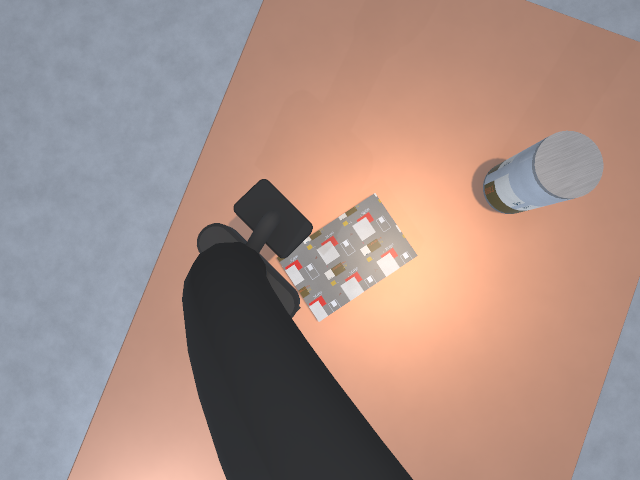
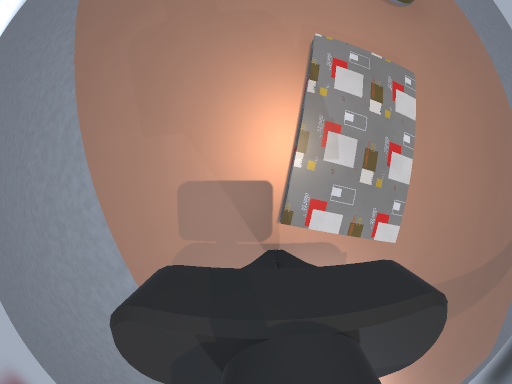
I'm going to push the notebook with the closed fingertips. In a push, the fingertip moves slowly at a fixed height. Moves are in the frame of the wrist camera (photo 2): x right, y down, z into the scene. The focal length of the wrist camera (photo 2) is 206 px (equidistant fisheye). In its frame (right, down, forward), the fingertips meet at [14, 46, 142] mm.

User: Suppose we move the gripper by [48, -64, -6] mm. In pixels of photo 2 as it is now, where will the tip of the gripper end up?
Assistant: [342, 166]

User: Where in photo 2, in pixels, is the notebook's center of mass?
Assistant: [361, 134]

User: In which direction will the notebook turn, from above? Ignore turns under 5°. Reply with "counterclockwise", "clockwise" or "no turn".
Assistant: no turn

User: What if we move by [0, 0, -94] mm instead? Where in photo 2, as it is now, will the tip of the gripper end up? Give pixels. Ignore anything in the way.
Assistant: [303, 346]

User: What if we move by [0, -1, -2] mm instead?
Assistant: [275, 255]
